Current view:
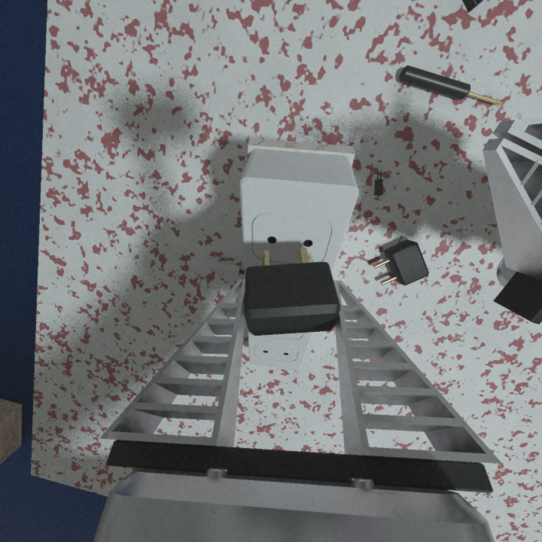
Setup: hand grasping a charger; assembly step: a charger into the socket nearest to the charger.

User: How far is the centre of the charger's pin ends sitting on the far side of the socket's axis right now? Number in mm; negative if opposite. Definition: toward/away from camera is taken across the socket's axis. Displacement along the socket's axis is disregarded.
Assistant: 0.3
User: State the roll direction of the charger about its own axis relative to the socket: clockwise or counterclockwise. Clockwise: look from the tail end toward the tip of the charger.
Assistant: counterclockwise
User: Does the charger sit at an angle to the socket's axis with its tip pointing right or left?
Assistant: left
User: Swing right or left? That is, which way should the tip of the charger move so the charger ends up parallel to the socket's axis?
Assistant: right
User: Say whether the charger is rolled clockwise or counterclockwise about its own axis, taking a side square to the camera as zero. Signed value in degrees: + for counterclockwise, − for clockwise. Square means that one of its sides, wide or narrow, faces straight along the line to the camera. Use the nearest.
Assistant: -4
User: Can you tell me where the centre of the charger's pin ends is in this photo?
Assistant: (284, 251)
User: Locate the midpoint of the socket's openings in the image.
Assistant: (289, 241)
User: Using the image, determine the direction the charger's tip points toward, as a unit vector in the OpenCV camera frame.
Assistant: [-0.04, -0.75, 0.66]
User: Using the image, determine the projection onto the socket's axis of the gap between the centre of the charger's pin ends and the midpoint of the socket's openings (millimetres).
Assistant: 7.4
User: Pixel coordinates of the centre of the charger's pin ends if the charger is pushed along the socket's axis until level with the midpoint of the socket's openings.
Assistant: (285, 241)
